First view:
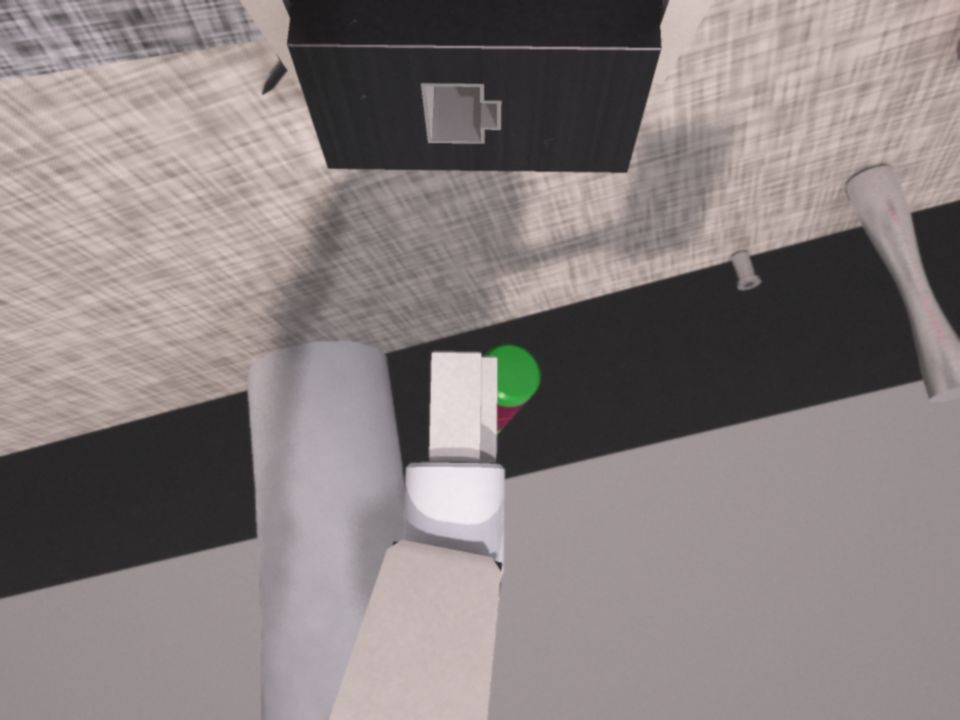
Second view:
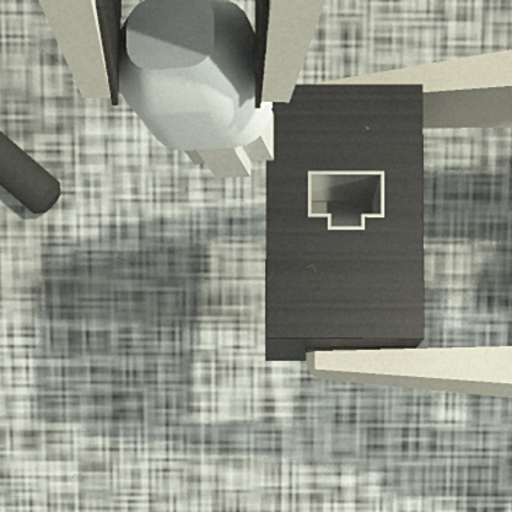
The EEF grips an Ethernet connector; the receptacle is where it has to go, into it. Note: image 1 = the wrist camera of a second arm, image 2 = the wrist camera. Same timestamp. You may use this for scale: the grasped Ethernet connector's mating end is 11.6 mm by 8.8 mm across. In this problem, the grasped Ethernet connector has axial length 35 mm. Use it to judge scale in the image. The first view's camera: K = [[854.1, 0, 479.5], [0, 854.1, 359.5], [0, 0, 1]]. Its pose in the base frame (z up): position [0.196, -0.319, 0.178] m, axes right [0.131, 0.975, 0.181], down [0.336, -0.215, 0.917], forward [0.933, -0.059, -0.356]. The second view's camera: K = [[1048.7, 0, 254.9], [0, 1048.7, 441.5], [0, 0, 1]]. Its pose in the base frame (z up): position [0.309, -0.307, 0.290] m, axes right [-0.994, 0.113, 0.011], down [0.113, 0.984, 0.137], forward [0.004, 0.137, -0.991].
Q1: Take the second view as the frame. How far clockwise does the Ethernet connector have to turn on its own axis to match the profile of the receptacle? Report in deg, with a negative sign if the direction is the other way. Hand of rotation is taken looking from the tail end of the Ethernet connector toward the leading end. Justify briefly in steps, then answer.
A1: Across its leading end, its midline runs from (194, 142) to (273, 137)
Matched to the receptacle, that would run from (194, 142) to (273, 137)
So it's rolled about 0°
=> 0
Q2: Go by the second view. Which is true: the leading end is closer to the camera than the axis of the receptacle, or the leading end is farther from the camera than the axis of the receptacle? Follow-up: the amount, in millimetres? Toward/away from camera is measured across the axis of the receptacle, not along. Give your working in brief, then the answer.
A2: The second view: leading end at (233, 140), receptacle at (346, 194)
The first view: leading end at (458, 358), receptacle at (454, 114)
Let g be the gap along the axis, d the offset away from the second view's camera, and s the offset to the right in the second view
s ≈ -18.1 mm
In the second view it looks 3.7 mm out along the axis: 0.3 g + 0.94 d + 0.15 s = 3.7
In the first view it looks 33.1 mm out along the axis: 0.81 g - 0.58 s = 33.1
Solving: g = 27.9 mm, d = -2.1 mm
=> 2.1 mm closer
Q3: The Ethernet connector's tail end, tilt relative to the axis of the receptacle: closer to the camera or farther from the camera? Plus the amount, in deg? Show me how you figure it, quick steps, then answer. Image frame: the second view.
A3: Leading end at (233, 140)
30 mm back along its center line: (181, 51)
If it were straight, that would be at (225, 48)
The difference has a component of 5.0 px closer to the camera
At about 8.41 px/mm, that's 5.0 / 8.41 = 0.6 mm
Its tail end leans asin(0.6 / 30) = 1° that way, so its leading end points farther from the camera
=> 1° closer
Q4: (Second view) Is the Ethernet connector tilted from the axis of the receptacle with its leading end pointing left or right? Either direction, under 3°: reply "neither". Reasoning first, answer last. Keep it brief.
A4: Leading end at (233, 140)
30 mm back along its center line: (181, 51)
If it were straight, that would be at (225, 48)
The difference has a component of 44.0 px left
At about 8.63 px/mm, that's 44.0 / 8.63 = 5.1 mm
Its tail end leans asin(5.1 / 30) = 10° that way, so its leading end points right
=> Right
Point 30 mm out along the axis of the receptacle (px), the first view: (446, 325)
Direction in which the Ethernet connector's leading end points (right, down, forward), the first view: [0.01, -0.99, 0.17]
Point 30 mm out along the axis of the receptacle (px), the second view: (361, 129)
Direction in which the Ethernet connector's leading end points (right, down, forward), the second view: [0.18, 0.06, 0.98]
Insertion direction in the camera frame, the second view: [0.01, 0.07, 1.00]
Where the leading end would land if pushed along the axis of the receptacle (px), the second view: (239, 198)
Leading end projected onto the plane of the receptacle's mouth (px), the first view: (463, 187)
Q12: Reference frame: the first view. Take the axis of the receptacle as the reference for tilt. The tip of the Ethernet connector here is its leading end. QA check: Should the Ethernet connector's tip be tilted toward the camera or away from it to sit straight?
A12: The tip should be tilted 10° away from the camera.
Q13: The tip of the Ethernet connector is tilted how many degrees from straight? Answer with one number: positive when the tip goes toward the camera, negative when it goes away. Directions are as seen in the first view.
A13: +10°
